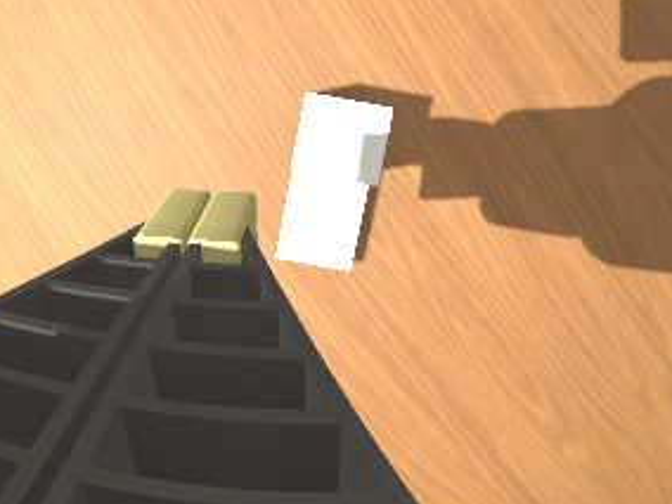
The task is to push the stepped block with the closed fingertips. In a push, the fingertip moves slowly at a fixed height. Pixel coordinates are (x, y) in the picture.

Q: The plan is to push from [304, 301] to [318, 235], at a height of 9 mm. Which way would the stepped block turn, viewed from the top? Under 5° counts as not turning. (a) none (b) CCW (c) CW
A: a
